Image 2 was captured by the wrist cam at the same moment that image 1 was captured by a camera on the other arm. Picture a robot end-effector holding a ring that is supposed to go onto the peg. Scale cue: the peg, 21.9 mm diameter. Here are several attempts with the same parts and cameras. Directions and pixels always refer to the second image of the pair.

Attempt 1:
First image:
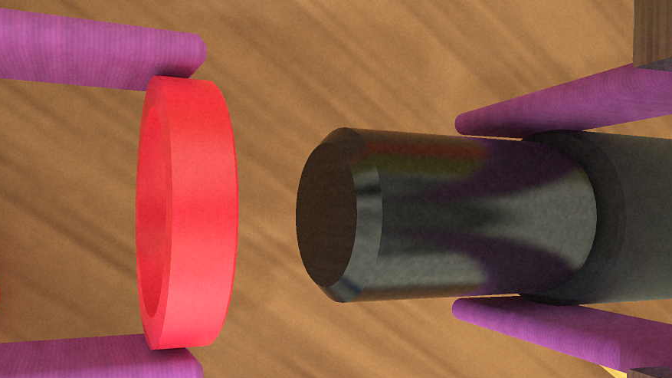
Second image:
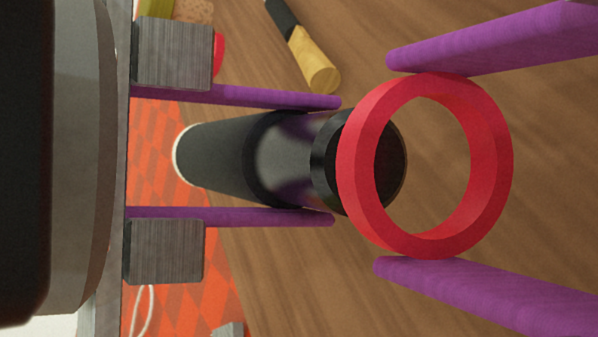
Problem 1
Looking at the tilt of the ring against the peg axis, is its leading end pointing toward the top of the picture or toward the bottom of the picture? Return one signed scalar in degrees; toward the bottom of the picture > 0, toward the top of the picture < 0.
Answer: 0

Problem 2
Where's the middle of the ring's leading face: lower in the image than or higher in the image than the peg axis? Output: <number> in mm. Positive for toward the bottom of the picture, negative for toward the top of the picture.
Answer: 0.0

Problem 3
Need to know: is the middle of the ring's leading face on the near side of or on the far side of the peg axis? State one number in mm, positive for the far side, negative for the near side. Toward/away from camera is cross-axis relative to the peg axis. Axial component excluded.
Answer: 0.0
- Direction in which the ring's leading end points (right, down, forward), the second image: [-0.29, -0.06, 0.96]

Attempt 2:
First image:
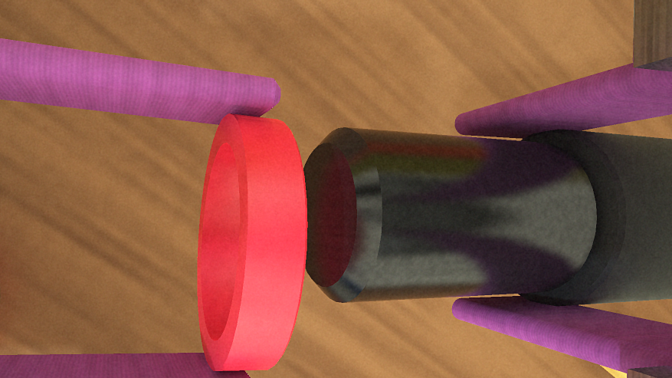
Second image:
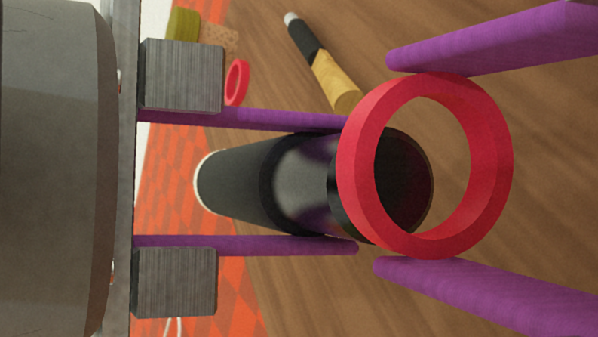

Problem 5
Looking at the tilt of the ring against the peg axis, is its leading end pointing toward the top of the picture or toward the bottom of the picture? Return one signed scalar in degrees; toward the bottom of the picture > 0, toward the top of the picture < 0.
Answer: -3

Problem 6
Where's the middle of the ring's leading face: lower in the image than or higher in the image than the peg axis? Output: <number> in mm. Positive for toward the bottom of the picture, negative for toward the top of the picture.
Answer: -3.5

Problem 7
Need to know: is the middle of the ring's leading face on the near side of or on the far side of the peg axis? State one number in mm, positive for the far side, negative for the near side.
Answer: 0.9
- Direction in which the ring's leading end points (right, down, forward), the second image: [-0.29, -0.06, 0.96]

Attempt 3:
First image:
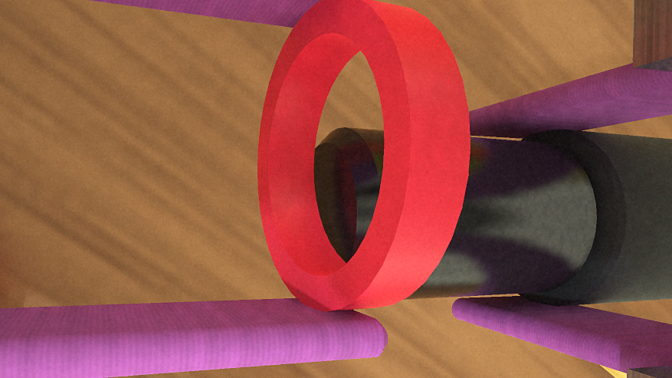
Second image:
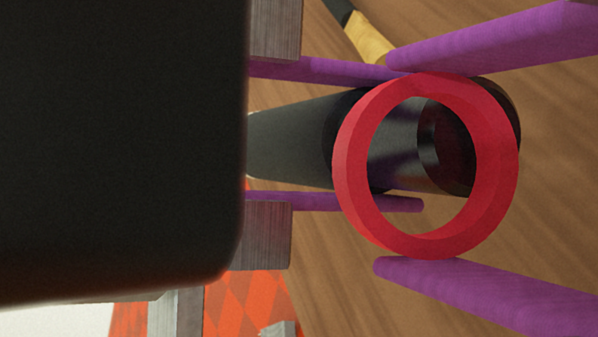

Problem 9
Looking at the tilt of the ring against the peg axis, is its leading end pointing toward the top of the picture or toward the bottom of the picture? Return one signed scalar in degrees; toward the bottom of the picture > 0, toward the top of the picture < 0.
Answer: 1

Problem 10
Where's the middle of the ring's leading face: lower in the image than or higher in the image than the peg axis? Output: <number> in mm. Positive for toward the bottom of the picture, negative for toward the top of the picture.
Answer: 5.0

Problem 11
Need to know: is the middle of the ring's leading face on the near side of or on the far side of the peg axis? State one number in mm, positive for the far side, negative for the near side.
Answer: -13.3
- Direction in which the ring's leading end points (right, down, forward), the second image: [-0.18, -0.04, 0.98]

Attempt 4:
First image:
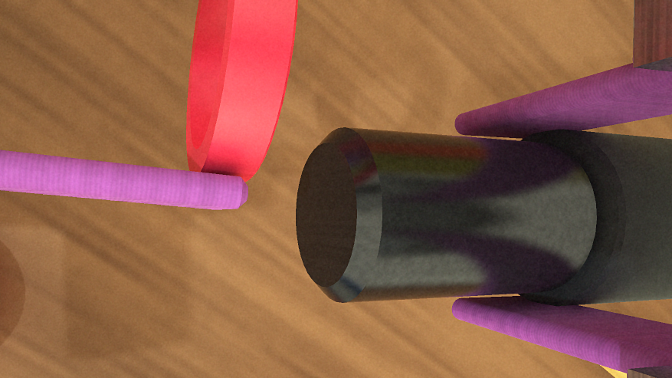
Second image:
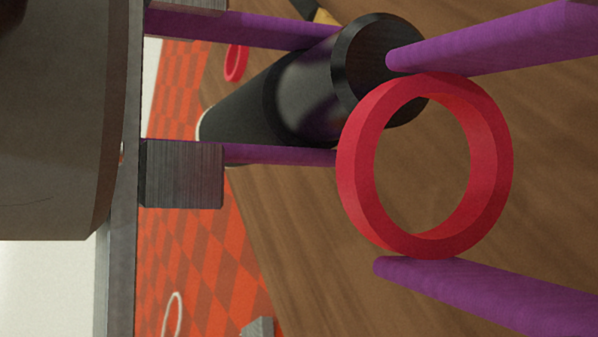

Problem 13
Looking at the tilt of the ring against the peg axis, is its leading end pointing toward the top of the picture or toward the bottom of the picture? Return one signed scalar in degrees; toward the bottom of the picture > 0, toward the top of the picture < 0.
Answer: -5

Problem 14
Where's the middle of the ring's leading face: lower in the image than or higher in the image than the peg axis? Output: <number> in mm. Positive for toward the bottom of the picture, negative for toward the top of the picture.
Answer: 17.6

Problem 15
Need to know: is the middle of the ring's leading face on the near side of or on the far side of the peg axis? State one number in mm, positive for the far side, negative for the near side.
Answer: -5.4
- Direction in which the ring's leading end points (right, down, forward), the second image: [-0.29, -0.06, 0.96]

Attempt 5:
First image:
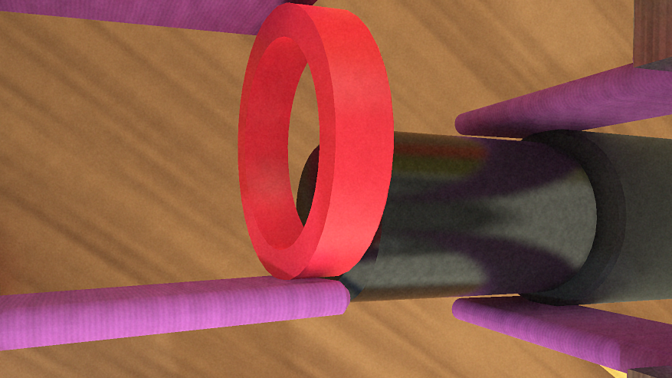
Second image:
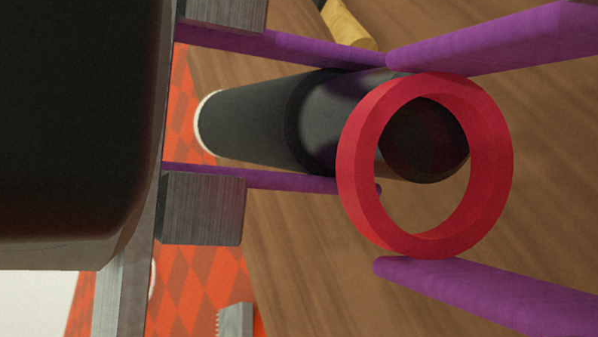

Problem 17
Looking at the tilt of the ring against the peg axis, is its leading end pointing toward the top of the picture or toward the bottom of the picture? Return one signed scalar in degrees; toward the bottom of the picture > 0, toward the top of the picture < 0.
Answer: 2

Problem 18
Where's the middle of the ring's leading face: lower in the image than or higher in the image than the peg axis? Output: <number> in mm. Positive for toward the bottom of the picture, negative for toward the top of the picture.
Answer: 7.5

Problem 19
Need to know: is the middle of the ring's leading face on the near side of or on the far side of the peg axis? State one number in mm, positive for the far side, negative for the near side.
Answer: -5.5
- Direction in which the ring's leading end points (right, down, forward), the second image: [-0.29, -0.06, 0.96]

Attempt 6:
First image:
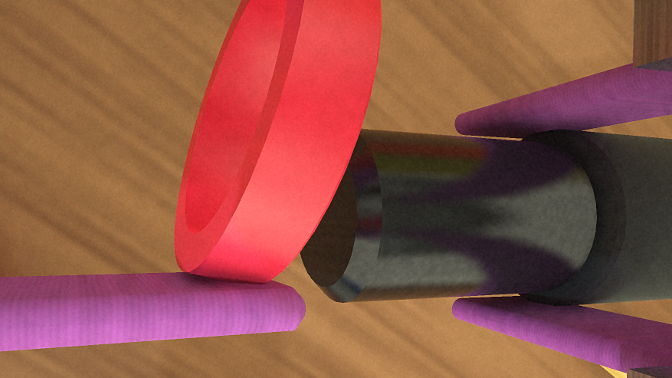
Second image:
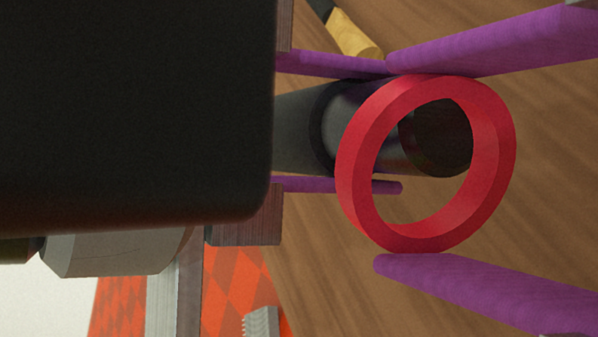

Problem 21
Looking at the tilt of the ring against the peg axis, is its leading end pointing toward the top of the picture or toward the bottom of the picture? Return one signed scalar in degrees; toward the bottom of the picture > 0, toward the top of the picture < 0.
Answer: -15

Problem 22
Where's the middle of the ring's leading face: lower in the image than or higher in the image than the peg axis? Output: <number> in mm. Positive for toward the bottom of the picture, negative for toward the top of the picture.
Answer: 6.7

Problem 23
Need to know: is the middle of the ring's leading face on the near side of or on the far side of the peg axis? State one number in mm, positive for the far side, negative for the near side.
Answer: -16.4
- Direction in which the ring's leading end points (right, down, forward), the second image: [-0.27, -0.32, 0.91]
